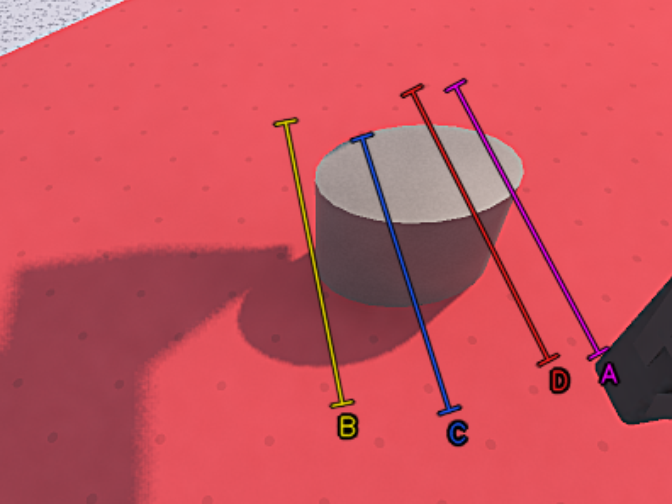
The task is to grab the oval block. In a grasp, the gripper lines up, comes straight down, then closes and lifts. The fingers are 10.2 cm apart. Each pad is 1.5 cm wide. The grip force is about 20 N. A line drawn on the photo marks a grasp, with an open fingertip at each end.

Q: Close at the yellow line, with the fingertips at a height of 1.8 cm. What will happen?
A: It slips out as the fingers close.
